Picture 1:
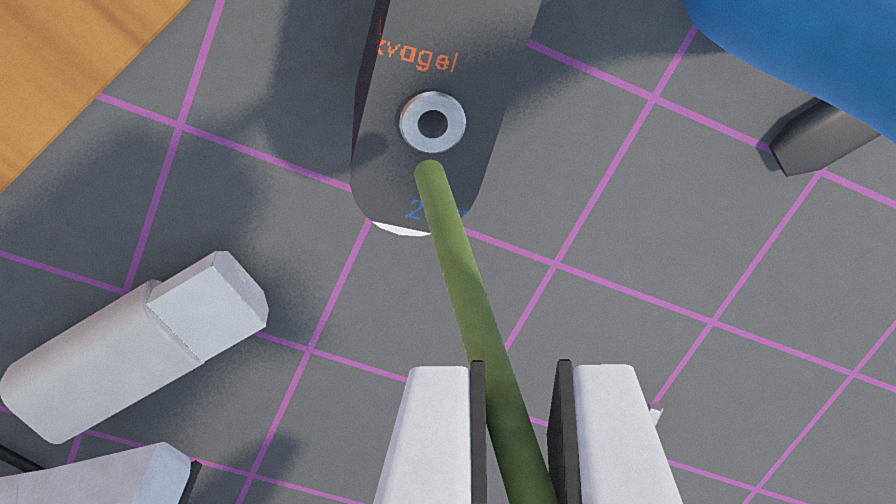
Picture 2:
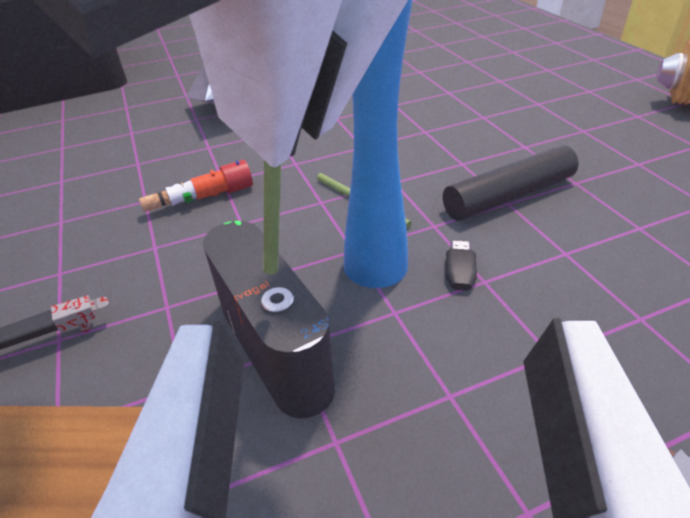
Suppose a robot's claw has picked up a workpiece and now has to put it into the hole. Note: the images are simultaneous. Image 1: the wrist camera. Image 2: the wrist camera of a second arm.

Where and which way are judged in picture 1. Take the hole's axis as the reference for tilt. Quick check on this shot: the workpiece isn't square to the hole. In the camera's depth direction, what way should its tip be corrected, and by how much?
Away from the camera, 7°

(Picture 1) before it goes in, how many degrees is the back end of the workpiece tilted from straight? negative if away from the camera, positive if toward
-7°

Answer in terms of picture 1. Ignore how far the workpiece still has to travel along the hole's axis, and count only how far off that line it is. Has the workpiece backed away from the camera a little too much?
Yes

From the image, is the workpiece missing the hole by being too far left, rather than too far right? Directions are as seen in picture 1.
Yes

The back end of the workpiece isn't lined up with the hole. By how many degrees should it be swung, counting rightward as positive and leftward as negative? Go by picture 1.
-6°

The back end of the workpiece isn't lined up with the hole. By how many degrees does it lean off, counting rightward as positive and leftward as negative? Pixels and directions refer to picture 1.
+6°

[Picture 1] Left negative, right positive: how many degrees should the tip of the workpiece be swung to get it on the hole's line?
6°
